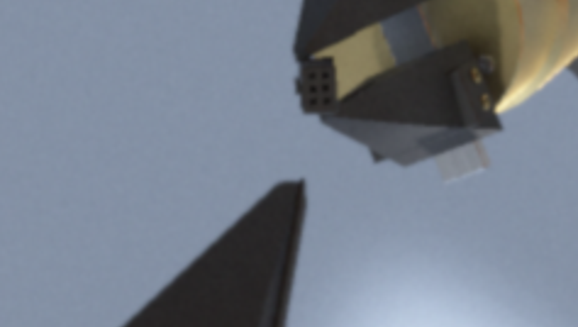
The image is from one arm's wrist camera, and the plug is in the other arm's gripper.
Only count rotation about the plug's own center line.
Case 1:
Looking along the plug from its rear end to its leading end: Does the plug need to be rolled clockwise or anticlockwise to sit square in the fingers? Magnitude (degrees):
19° clockwise
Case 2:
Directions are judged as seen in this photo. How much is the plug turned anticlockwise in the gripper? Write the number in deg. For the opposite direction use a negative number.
-19
